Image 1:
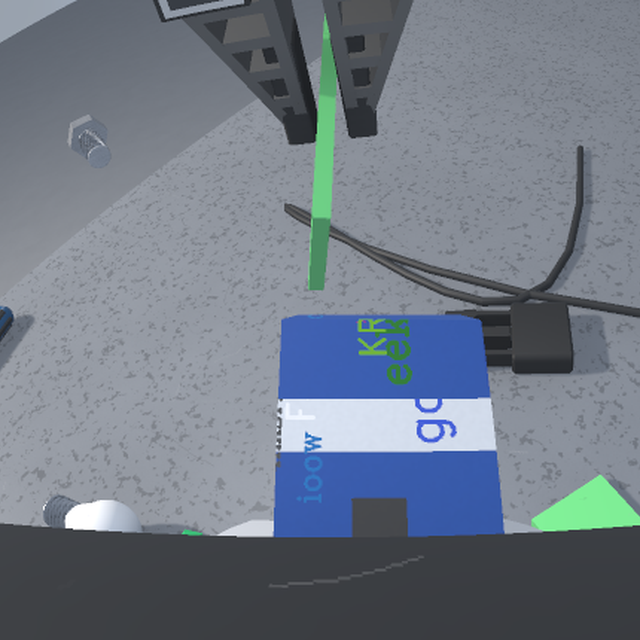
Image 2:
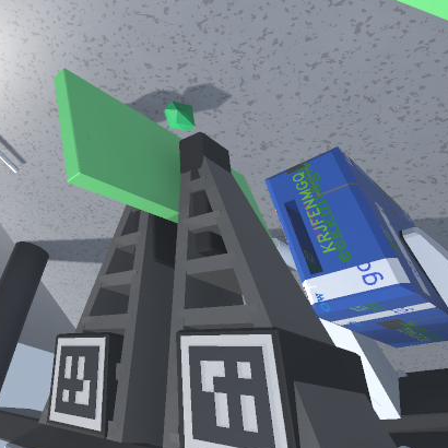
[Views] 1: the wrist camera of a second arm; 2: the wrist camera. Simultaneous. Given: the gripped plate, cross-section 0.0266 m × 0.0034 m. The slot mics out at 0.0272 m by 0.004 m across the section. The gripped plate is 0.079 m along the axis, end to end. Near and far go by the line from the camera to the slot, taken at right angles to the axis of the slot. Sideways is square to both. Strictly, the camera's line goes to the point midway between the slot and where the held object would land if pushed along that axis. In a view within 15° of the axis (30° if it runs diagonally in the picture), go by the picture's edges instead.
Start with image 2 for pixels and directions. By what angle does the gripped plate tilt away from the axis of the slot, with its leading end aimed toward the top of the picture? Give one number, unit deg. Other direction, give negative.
2.1
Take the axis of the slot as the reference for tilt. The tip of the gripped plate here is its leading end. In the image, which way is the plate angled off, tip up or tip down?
Tip up
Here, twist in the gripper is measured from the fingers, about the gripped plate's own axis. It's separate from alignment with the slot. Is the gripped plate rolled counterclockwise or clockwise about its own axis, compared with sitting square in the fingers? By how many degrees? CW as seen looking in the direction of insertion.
counterclockwise, 12.2°
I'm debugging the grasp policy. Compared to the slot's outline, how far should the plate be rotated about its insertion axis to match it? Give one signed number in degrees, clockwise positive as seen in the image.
3.4°
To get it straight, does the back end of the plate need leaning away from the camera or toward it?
Away from the camera
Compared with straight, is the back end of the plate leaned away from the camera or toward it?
Toward the camera
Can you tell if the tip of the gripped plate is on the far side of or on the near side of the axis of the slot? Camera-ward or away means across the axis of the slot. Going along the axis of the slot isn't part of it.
far side
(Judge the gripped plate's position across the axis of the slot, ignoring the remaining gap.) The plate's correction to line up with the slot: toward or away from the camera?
Toward
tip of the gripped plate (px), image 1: (318, 257)
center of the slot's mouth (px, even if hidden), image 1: (328, 386)
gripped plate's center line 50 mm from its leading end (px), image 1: (327, 81)
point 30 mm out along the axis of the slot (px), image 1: (329, 250)
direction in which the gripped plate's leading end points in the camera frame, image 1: [-0.03, 0.92, -0.39]
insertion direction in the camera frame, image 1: [0.00, 0.88, -0.48]
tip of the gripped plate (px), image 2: (255, 214)
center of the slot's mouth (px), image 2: (302, 234)
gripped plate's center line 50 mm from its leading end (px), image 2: (158, 165)
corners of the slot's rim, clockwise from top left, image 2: (283, 203), (294, 198), (323, 271), (310, 274)
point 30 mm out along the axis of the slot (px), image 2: (257, 207)
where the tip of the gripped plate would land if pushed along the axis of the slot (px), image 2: (296, 238)
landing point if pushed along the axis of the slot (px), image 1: (316, 384)
